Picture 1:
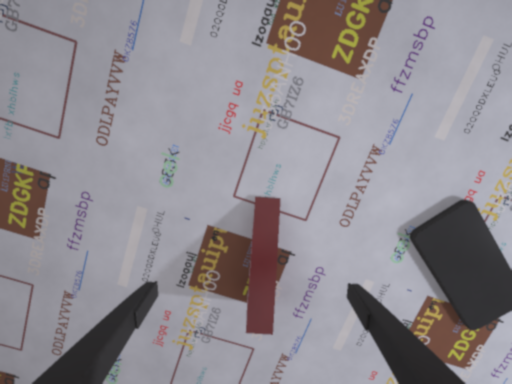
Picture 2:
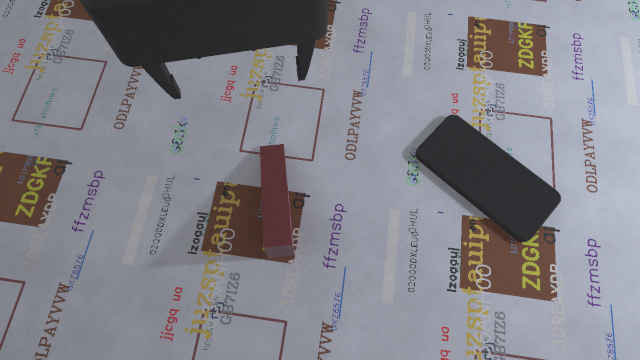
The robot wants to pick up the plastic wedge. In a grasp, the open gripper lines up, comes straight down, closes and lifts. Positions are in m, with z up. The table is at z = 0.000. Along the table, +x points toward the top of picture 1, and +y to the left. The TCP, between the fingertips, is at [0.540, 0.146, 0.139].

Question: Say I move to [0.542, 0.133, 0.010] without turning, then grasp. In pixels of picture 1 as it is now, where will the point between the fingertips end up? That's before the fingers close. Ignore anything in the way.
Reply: [266, 209]

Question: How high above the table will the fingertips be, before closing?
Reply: 0.010 m

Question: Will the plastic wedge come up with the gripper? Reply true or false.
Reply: false

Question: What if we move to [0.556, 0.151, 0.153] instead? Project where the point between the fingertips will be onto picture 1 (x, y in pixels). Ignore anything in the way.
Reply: [239, 275]

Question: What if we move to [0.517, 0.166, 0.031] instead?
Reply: [232, 242]
